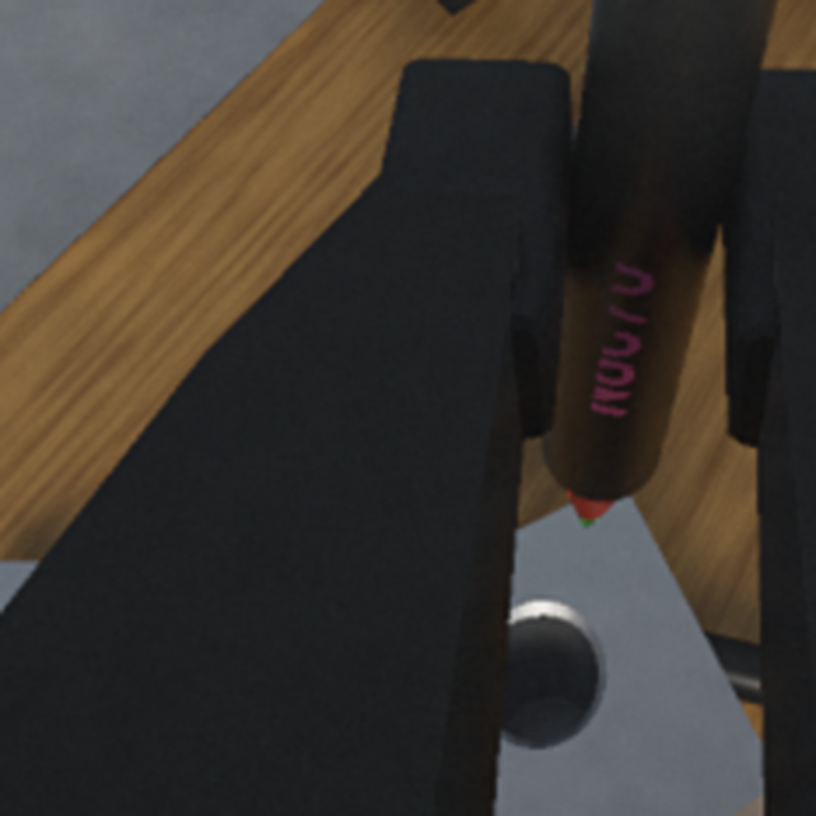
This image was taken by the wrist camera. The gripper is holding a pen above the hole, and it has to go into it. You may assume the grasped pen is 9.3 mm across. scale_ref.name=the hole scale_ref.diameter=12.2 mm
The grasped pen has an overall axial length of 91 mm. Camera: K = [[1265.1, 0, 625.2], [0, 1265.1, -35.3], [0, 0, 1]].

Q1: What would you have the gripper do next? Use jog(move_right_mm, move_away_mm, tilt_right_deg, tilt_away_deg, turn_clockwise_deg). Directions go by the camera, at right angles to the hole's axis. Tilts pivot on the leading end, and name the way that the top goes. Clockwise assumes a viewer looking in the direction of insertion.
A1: jog(-5.4, 0.1, -5, 1, 0)

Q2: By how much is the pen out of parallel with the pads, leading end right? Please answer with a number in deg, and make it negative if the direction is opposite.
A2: -5

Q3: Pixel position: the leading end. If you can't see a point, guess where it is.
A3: [586, 522]

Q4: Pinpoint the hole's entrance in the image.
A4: [539, 673]

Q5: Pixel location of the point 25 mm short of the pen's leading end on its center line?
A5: [614, 372]

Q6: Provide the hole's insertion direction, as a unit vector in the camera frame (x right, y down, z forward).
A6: [-0.01, 0.73, 0.69]

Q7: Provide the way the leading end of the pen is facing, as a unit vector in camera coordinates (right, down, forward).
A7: [-0.10, 0.73, 0.68]

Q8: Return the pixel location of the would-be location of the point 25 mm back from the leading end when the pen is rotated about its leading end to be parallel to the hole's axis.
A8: [580, 372]

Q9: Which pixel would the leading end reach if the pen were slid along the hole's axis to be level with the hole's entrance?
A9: [591, 667]
